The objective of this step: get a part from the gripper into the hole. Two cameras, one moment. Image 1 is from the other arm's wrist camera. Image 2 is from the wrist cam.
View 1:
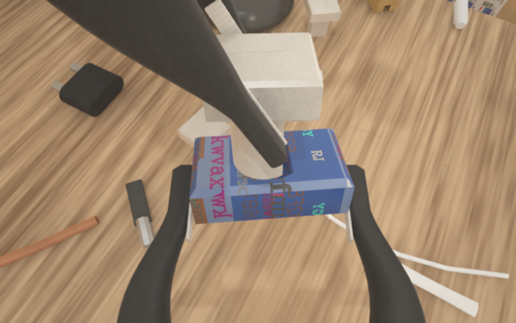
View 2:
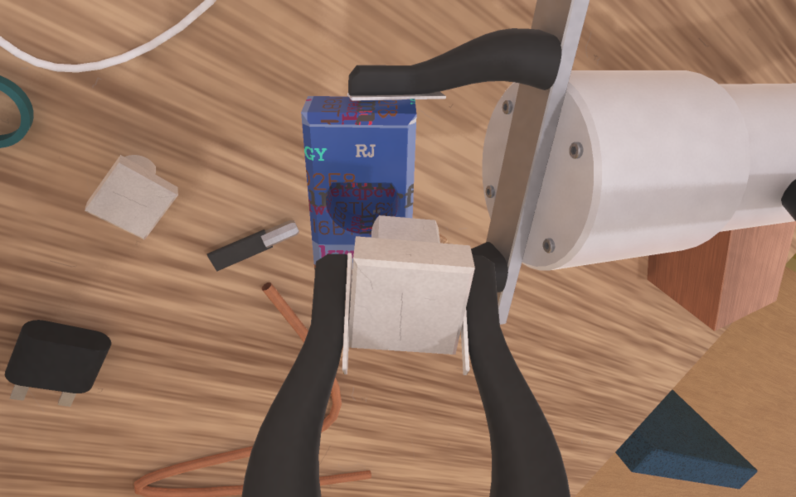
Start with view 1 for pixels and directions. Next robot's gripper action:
Roll the part 4.7° counterclockwise, as seen from its tail end. Shift the part 2.0 mm right and 12.6 mm away from the camera. Then guide it straight in.
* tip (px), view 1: [263, 157]
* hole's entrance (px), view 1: [269, 156]
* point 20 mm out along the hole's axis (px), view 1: [269, 109]
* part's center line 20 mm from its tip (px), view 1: [262, 101]
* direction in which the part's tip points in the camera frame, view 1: [0.03, 0.73, 0.69]
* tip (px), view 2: [405, 234]
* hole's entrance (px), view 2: [362, 204]
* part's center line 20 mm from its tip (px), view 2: [406, 277]
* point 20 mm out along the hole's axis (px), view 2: [358, 241]
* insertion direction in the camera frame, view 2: [-0.01, -0.56, 0.83]
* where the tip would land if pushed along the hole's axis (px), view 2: [404, 213]
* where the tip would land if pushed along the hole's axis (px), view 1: [264, 182]
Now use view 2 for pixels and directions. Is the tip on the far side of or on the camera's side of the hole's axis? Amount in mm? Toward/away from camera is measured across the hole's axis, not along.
2.7 mm to the far side
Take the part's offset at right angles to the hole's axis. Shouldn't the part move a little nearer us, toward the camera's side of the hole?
Yes
